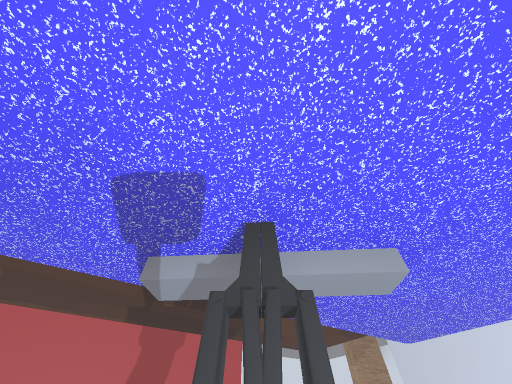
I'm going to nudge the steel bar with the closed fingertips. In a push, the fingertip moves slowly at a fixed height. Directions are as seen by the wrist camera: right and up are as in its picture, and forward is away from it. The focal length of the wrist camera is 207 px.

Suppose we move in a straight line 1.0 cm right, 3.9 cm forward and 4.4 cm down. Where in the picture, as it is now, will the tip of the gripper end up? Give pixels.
(271, 273)

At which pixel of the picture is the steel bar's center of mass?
(270, 275)

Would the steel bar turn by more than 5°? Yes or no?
No

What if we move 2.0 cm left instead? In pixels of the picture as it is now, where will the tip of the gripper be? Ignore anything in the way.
(229, 230)
